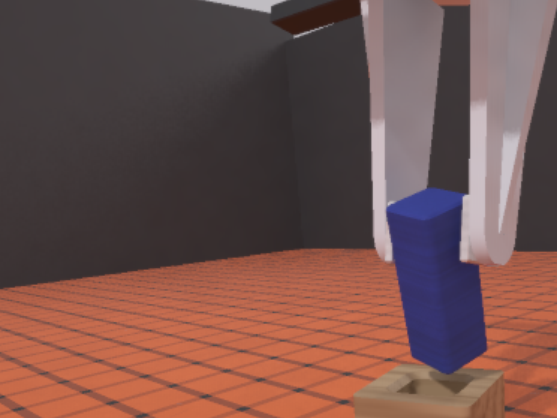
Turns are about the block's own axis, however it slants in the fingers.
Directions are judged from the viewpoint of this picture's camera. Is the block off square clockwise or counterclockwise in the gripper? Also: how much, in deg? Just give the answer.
clockwise, 19 degrees

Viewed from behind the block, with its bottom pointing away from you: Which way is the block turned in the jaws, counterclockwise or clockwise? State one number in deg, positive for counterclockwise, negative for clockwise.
-19
